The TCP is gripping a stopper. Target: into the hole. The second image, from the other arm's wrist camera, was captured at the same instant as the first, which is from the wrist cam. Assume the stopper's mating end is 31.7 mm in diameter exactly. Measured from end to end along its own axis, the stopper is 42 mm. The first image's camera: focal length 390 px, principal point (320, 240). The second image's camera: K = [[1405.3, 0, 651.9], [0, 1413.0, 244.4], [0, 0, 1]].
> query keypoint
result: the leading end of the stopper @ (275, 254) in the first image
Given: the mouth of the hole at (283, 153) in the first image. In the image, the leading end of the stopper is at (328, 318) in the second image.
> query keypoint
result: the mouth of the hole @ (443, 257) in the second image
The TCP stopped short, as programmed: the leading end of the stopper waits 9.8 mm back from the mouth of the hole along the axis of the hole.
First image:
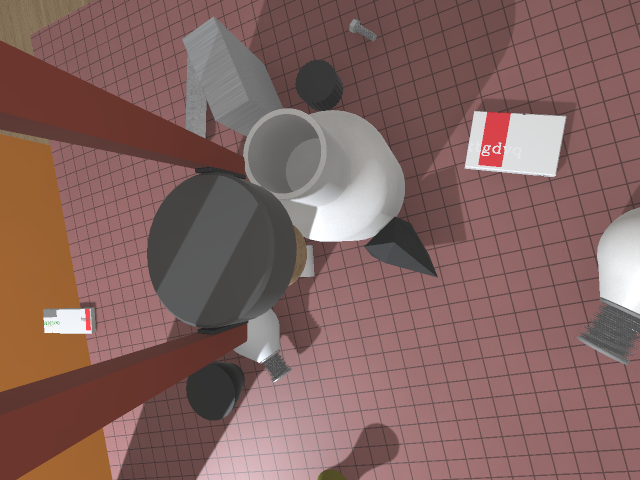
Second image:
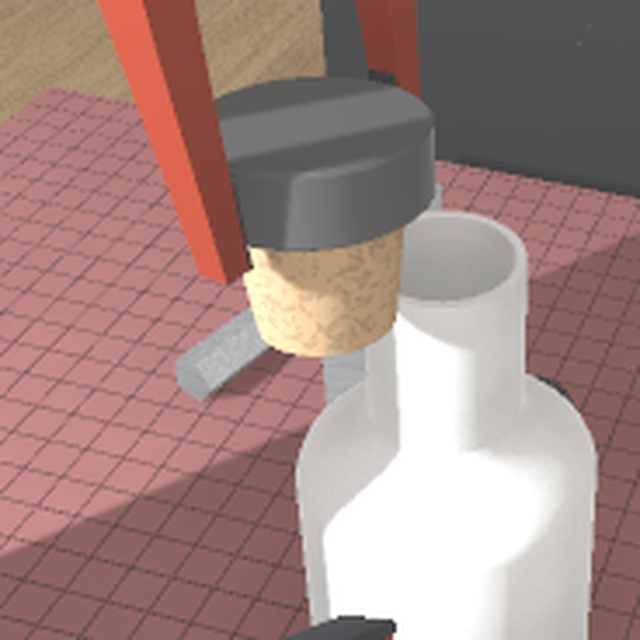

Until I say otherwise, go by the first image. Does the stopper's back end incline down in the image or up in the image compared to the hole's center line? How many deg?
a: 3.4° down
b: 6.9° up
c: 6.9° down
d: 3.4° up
d
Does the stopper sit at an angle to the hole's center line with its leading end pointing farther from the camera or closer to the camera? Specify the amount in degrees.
Closer, 5.6°
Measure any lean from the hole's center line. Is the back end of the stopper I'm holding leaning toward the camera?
No.
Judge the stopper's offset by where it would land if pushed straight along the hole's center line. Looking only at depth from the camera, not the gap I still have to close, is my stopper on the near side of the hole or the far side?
It's on the near side.
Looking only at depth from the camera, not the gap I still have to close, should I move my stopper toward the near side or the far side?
Toward the far side.
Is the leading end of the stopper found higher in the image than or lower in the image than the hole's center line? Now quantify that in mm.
Lower, 39 mm
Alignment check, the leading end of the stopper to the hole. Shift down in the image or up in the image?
Up
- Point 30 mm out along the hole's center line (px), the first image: (247, 135)
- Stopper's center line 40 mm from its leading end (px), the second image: (309, 128)
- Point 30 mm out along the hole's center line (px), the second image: (440, 138)
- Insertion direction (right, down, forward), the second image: [-0.06, 0.82, 0.57]
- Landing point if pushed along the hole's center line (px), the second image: (331, 358)
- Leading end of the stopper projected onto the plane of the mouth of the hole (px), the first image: (285, 253)
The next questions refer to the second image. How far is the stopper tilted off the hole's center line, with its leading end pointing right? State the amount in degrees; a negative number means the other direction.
1.0
